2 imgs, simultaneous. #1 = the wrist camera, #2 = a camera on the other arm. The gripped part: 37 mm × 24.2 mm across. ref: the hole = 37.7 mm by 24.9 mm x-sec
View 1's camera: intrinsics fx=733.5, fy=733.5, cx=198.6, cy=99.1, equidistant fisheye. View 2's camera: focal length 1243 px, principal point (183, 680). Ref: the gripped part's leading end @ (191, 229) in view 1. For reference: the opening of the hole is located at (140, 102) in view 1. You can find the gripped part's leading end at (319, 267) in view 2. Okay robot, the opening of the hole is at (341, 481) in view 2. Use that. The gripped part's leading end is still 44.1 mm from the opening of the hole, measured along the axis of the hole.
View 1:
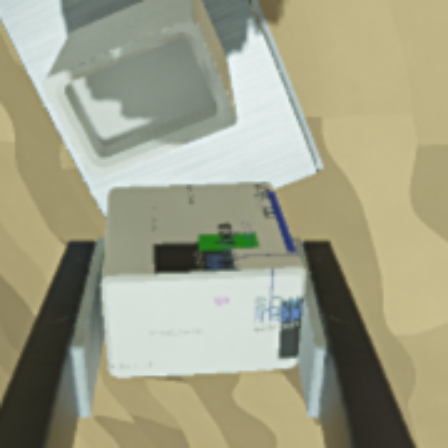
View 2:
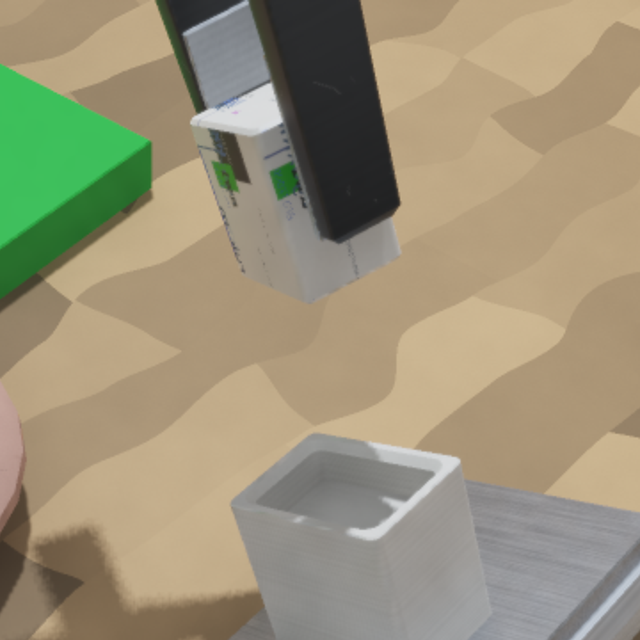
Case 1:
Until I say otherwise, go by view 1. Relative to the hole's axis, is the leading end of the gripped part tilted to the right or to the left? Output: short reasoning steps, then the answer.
Leading end at (191, 229)
30 mm back along its center line: (201, 307)
If it were straight, that would be at (192, 310)
The difference has a component of 9.2 px to the right
At about 5.17 px/mm, that's 9.2 / 5.17 = 1.8 mm
Its tail end leans asin(1.8 / 30) = 3° that way, so its leading end points to the left
Final answer: Left
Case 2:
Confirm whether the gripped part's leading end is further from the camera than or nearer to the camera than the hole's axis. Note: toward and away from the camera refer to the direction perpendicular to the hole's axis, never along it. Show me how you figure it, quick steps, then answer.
View 1: leading end at (191, 229), hole at (140, 102)
View 2: leading end at (319, 267), hole at (341, 481)
Let g be the gap along the axis, d the offset away from view 1's camera, and s the offset to the right in view 1
s ≈ 14.5 mm
In view 1 it looks 26.8 mm out along the axis: 0.38 g + 0.92 d - 0.09 s = 26.8
In view 2 it looks 46.8 mm out along the axis: 0.86 g + 0.14 d + 0.48 s = 46.8
Solving: g = 44.3 mm, d = 12.2 mm
Final answer: Further
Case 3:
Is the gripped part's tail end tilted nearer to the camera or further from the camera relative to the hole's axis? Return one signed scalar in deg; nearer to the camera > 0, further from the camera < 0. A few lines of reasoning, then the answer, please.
Leading end at (191, 229)
30 mm back along its center line: (201, 307)
If it were straight, that would be at (192, 310)
The difference has a component of 3.4 px nearer to the camera
At about 4.04 px/mm, that's 3.4 / 4.04 = 0.8 mm
Its tail end leans asin(0.8 / 30) = 2° that way, so its leading end points further from the camera
Final answer: 2
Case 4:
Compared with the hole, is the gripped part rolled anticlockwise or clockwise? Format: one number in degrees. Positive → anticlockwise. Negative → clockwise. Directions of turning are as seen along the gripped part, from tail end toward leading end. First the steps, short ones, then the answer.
Across its leading end, its midline runs from (114, 231) to (267, 225)
Matched to the hole, that would run from (121, 256) to (262, 200)
So it's rolled about 23° clockwise
Final answer: -23
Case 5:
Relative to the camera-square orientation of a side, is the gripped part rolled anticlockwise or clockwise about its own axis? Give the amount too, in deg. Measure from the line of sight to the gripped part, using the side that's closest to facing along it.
Clockwise, 6°
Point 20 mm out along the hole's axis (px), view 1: (136, 132)
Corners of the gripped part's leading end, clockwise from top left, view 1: (111, 188), (269, 182), (265, 266), (116, 272)
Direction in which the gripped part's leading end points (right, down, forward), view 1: [-0.08, -0.35, 0.93]
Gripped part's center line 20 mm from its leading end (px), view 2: (291, 180)
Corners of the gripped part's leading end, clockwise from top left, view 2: (245, 276), (327, 234), (400, 258), (309, 304)
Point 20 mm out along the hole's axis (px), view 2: (320, 406)
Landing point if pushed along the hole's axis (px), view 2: (362, 437)
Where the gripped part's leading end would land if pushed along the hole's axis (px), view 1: (190, 146)
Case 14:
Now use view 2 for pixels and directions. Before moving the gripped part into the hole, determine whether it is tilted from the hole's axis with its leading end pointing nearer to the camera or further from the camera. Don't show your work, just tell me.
Nearer
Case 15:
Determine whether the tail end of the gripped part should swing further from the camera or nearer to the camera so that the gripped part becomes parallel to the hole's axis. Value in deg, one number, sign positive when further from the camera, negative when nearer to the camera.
-3
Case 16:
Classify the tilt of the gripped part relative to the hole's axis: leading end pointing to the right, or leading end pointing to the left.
Right
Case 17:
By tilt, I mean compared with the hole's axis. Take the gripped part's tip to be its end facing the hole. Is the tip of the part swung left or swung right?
It's swung right.
